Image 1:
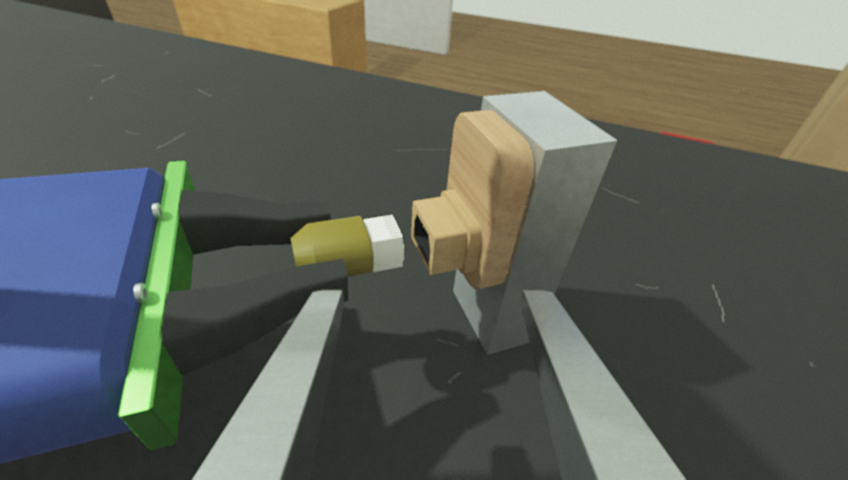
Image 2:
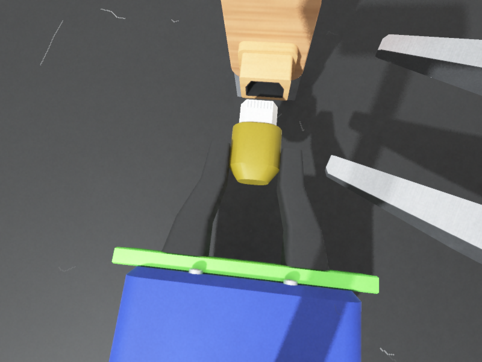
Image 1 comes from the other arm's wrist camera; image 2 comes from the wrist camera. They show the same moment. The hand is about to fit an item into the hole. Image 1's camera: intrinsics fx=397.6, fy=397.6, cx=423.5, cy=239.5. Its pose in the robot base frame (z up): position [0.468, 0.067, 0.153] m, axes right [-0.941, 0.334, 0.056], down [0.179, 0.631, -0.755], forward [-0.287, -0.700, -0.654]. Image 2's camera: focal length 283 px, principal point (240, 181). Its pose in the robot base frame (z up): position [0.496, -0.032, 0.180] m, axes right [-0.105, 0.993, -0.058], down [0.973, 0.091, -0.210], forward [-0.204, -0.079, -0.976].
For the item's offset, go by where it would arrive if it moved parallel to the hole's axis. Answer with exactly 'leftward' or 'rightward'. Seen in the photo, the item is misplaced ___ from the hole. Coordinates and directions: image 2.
leftward
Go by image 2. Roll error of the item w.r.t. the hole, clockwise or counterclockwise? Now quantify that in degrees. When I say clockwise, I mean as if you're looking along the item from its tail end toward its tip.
clockwise, 2.2 degrees
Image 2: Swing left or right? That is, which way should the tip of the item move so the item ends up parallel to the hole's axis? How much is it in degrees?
right, 0.7 degrees
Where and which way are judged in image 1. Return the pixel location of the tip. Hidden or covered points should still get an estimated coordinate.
(396, 238)
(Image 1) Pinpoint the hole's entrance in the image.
(421, 237)
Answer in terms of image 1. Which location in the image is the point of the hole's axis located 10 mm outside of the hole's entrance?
(395, 242)
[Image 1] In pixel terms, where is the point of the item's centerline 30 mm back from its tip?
(311, 253)
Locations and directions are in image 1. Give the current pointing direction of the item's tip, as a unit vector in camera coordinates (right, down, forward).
[0.93, -0.17, 0.31]
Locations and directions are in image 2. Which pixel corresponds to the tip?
(259, 106)
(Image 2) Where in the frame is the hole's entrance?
(264, 89)
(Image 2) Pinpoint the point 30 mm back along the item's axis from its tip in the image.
(253, 169)
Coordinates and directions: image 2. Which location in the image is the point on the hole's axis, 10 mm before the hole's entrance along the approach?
(262, 109)
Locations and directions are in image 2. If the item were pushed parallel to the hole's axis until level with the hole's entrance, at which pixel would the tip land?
(261, 88)
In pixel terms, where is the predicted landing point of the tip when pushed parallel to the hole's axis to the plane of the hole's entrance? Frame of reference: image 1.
(420, 233)
